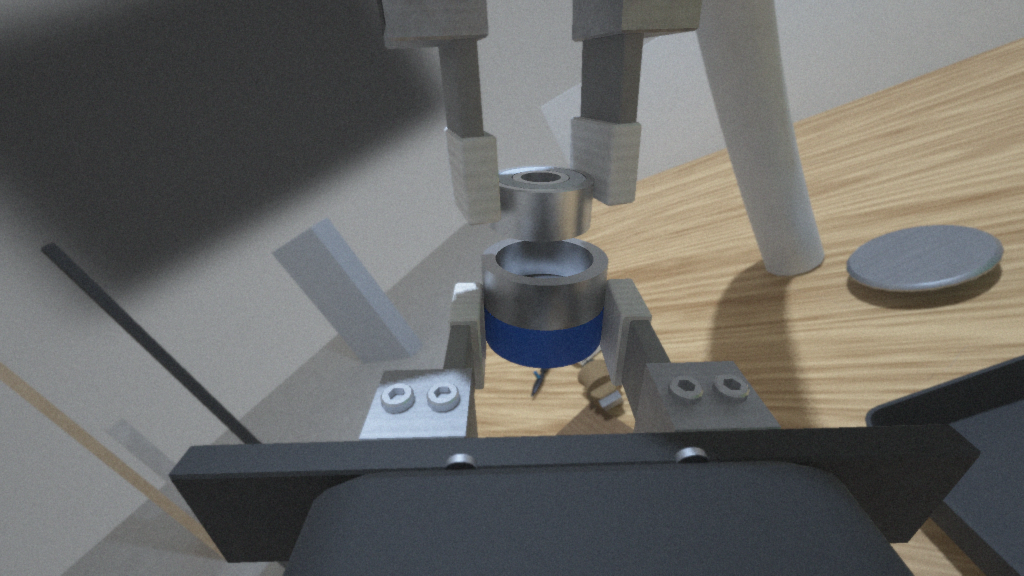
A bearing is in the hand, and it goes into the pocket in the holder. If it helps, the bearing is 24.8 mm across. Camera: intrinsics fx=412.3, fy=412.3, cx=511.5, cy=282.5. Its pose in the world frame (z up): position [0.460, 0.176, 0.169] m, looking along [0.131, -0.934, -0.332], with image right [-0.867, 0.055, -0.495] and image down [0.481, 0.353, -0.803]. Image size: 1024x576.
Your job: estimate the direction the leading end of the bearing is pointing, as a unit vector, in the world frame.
[0.48, -0.13, -0.87]
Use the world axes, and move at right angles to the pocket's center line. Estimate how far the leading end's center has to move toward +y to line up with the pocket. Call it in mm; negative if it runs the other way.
-3
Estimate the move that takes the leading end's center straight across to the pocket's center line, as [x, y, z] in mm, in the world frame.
[-1.6, -2.6, -0.6]
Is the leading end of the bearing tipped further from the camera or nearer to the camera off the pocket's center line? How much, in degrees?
1 degree further
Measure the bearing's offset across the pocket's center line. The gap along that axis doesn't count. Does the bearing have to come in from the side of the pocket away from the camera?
No
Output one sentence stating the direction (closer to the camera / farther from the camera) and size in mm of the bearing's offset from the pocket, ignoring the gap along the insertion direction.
The bearing is 3 mm closer to the camera.
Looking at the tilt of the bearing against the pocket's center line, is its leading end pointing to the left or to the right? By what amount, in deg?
1 degree left
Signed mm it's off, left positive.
1 mm
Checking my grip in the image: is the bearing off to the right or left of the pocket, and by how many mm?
Left, 1 mm
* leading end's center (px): (539,222)
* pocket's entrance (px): (544,256)
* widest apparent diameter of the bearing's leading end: 101 px
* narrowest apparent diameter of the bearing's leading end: 35 px
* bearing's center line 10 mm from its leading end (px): (540,182)
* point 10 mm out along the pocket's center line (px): (544,220)
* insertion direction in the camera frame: [0.02, 0.89, 0.45]
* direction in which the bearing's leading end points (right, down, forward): [0.01, 0.88, 0.47]
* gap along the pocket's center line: 10 mm
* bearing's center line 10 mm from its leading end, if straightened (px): (540,181)
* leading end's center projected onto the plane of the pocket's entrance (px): (538,260)
